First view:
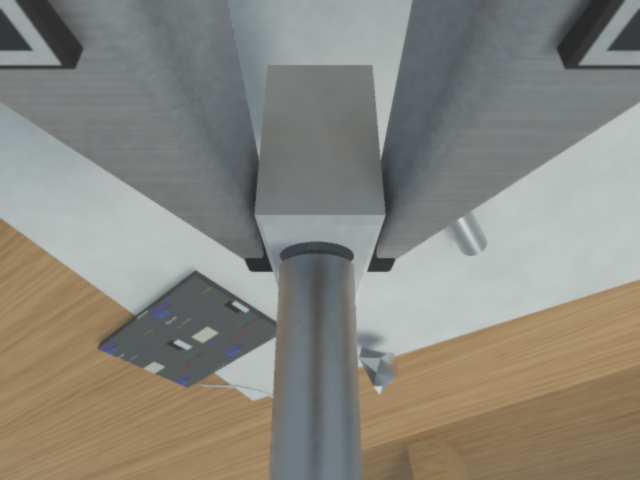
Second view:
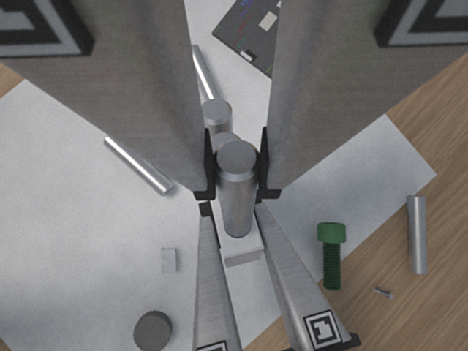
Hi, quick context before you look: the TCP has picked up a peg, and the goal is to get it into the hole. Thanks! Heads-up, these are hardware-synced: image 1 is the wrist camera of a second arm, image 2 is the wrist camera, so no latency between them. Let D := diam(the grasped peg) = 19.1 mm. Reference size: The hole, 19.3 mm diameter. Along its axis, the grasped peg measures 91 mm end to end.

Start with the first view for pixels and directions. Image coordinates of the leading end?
[316, 261]

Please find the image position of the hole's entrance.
[316, 257]

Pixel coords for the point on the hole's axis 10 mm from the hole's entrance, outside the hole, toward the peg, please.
[316, 294]

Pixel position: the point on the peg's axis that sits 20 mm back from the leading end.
[316, 339]

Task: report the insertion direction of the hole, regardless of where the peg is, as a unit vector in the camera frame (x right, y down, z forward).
[0.00, -0.90, 0.43]

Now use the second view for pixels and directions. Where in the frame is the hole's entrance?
[237, 224]

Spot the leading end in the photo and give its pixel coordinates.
[237, 223]

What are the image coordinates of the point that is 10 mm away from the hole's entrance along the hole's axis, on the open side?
[237, 220]

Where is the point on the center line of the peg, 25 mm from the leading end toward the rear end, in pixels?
[237, 212]

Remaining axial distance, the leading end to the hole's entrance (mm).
1.1 mm

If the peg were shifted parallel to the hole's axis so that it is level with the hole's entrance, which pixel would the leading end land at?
[237, 224]

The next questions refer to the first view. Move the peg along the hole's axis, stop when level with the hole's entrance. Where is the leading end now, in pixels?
[316, 257]

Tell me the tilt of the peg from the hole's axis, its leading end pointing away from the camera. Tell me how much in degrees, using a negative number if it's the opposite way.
0.0

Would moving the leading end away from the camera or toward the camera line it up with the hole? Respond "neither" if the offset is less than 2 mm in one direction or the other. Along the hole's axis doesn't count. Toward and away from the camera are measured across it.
neither
